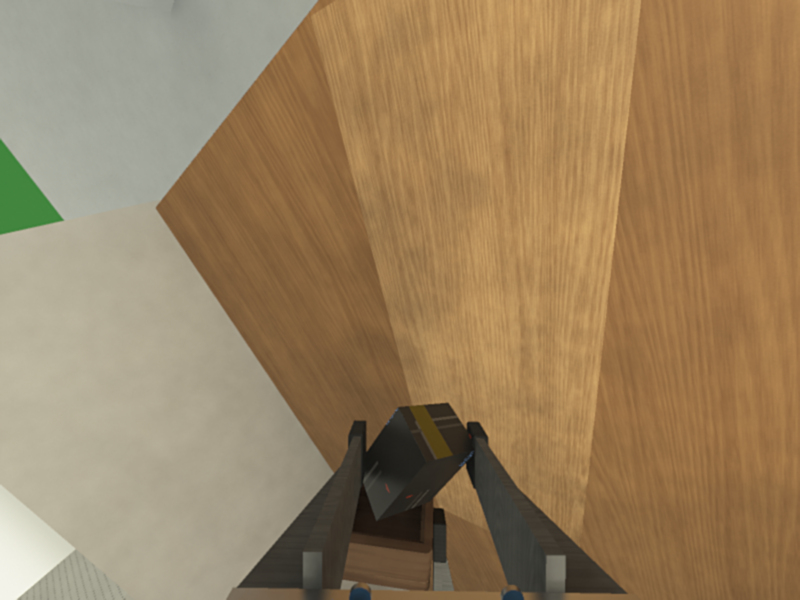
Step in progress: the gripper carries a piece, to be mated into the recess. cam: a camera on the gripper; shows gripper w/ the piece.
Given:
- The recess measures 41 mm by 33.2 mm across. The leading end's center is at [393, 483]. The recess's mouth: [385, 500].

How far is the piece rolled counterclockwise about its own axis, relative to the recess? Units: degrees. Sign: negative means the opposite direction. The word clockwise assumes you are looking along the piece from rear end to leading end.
37
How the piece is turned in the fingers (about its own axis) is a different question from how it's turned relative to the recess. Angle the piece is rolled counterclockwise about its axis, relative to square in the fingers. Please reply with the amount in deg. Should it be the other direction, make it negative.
30
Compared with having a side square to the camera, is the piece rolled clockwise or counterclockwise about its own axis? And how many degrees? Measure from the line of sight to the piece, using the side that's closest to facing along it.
26° clockwise
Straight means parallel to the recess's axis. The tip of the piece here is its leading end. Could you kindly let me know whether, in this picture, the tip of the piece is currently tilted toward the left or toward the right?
The tip is tilted toward the left.
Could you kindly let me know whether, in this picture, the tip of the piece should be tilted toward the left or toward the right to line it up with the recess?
The tip should be tilted toward the right.
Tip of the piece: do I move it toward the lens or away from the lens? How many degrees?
Toward the lens, 5°
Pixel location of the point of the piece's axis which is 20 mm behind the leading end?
[411, 462]
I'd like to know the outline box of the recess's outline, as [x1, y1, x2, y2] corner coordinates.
[340, 469, 423, 538]
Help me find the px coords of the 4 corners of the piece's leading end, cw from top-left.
[357, 465], [407, 454], [429, 501], [376, 521]
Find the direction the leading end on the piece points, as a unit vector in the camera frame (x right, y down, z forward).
[-0.46, 0.80, 0.39]
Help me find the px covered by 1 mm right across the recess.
1.8
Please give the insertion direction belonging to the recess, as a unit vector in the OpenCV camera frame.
[0.00, 0.92, 0.39]
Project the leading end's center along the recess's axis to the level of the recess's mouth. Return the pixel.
[393, 499]
